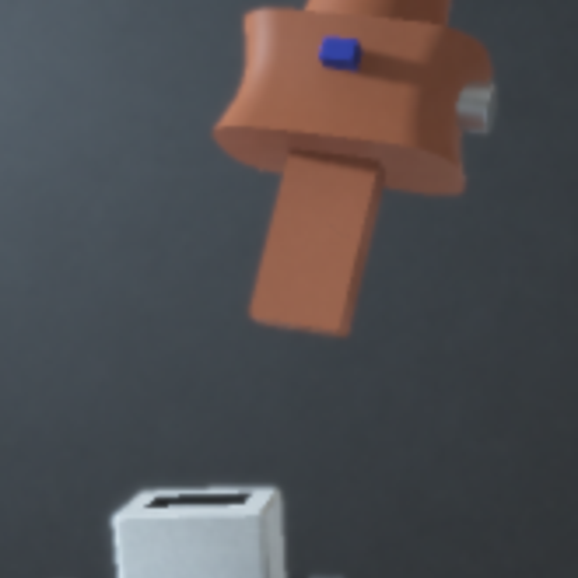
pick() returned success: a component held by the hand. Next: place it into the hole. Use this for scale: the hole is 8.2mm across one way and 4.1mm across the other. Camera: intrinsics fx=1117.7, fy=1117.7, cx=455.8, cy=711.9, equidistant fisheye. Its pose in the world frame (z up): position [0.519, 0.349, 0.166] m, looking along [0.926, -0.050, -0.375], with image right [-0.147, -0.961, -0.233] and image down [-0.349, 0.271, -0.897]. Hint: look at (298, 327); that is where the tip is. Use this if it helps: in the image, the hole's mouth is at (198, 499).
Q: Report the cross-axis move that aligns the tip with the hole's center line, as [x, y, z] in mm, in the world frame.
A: [6.3, 8.6, 2.4]
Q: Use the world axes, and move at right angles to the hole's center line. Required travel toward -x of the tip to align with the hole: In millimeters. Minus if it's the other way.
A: -6.3
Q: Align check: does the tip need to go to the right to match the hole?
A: No
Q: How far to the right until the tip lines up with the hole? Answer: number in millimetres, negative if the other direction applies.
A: -8.6
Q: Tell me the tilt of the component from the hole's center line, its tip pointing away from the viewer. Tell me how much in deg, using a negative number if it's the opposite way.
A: -12
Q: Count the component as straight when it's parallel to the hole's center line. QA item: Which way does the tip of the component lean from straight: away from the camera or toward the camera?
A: The tip leans 12° toward the camera.
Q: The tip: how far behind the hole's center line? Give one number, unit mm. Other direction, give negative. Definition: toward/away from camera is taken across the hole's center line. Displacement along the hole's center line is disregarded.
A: -6.7
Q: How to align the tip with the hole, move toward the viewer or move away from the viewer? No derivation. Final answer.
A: Away
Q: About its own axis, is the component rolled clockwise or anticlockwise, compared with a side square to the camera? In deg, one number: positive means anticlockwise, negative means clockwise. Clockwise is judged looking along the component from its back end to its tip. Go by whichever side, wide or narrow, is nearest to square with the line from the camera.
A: -17
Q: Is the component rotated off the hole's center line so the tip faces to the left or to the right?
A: Left
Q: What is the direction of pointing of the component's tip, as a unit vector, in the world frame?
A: [-0.15, 0.46, -0.88]
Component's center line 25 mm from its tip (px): (371, 36)
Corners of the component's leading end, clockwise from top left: (248, 316), (338, 330), (347, 338), (260, 324)
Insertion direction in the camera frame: [0.00, 0.91, 0.41]
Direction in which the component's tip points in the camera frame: [-0.21, 0.96, 0.17]
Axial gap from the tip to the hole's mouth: 14.7 mm
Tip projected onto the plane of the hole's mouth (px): (304, 511)
